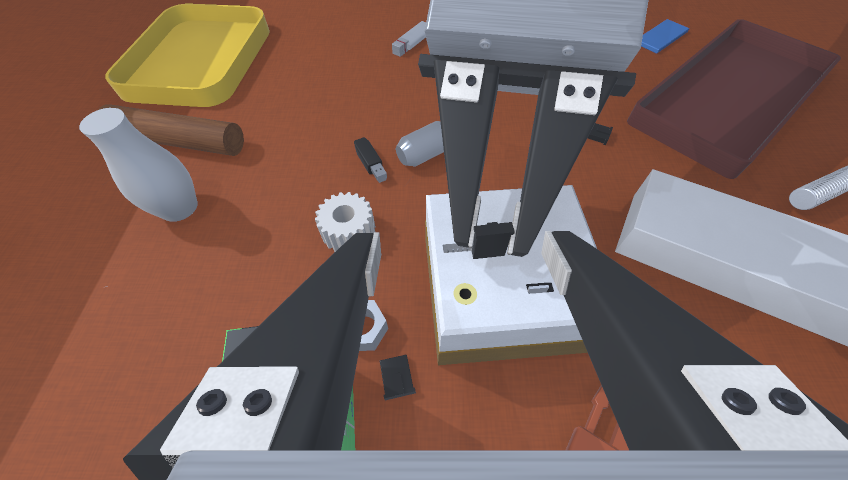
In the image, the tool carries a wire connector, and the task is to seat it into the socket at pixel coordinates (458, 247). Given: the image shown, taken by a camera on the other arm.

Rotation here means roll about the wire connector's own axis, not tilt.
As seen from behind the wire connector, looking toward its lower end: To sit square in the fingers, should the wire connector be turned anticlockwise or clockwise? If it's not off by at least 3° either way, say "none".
clockwise
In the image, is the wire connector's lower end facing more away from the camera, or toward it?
away
